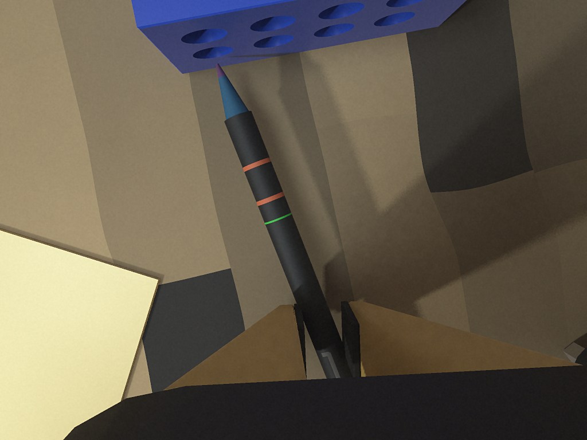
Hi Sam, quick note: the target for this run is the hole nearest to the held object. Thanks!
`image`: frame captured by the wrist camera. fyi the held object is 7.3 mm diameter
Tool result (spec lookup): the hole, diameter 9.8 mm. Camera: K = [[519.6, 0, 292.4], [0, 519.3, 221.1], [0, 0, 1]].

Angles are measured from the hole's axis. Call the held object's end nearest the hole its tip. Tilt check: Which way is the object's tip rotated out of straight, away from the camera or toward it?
The tip is rotated 1.6° away from the camera.
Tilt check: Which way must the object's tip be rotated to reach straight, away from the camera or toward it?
The tip must be rotated 1.6° toward the camera.
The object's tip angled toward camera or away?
away
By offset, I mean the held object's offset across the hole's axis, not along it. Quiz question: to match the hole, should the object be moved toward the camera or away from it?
Toward it
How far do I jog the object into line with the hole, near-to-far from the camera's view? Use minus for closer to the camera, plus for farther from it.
-5 mm
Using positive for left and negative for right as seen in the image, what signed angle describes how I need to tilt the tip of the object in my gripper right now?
-10.7°
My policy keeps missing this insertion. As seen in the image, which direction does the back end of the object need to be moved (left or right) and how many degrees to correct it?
Left, 10.7 degrees
